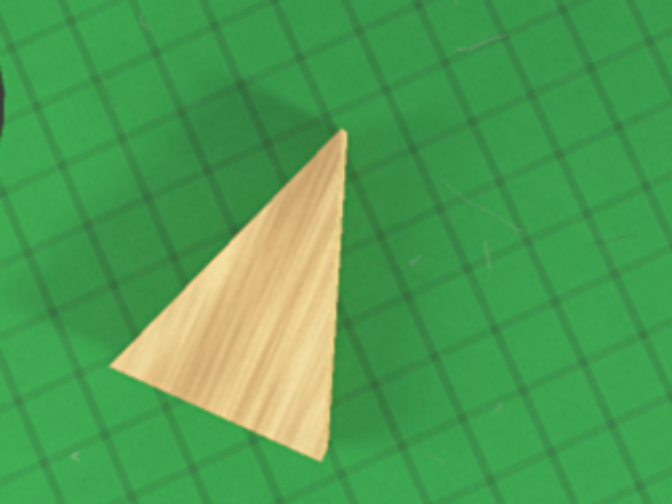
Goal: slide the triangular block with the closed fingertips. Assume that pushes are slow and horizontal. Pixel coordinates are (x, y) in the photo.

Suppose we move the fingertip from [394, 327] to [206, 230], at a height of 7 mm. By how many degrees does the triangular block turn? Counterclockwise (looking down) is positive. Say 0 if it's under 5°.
44

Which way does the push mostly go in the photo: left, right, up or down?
left
